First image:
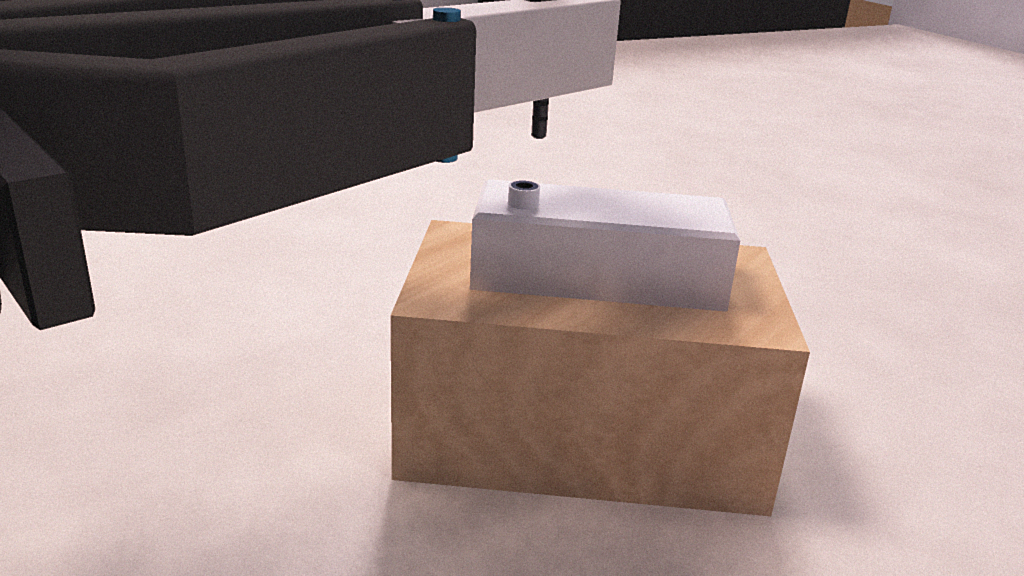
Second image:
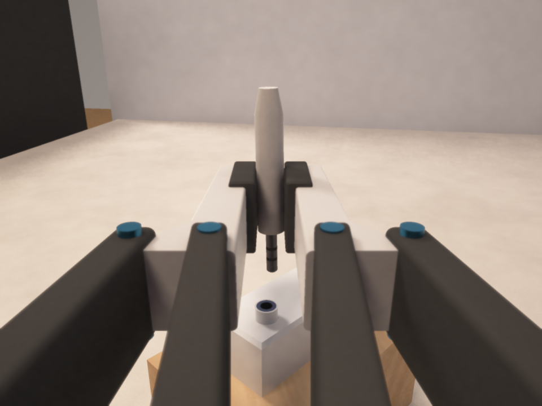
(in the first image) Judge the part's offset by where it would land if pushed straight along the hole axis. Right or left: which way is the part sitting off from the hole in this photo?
right
